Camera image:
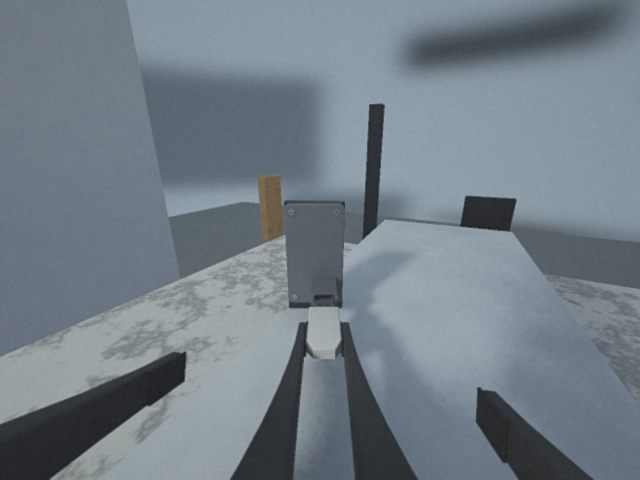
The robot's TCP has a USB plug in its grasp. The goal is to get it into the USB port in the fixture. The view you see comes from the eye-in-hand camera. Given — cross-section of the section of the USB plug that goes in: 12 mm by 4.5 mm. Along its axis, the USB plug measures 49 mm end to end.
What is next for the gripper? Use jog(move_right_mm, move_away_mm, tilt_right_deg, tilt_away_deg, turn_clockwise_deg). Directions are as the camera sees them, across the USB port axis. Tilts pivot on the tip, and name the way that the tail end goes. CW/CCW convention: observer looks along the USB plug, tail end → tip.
jog(-0.1, 0.0, 0, 0, 0)
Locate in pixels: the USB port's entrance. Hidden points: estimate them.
(323, 299)
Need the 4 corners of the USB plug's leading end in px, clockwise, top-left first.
(315, 299), (332, 299), (332, 305), (315, 305)
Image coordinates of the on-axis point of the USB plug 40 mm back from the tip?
(324, 342)
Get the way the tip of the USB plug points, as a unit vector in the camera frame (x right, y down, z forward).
[0.00, -0.33, 0.95]
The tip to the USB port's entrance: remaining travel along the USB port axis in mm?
4.9 mm
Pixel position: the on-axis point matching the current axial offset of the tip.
(323, 302)
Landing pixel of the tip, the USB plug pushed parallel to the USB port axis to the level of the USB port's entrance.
(324, 298)
